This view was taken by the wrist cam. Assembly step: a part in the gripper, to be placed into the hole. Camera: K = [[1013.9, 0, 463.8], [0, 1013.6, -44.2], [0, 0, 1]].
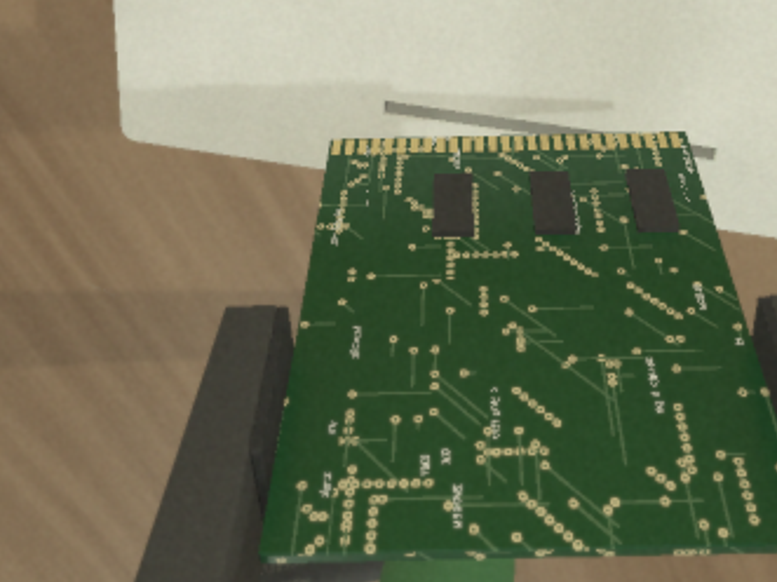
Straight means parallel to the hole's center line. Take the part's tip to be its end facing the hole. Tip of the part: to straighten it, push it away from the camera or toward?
Away
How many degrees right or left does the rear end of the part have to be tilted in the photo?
9° left.
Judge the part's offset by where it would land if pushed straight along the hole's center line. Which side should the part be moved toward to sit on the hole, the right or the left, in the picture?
right
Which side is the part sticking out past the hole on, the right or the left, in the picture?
left
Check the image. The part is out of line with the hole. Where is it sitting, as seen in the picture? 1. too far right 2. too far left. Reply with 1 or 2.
2
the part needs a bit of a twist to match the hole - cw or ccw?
cw
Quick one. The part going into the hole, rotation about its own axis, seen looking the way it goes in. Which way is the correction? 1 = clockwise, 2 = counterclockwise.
1
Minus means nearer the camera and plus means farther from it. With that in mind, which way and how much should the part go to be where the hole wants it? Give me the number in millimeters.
+5.1 mm
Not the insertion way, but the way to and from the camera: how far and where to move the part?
5.1 mm farther from the camera
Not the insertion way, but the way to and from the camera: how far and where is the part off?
5.1 mm too close to the camera
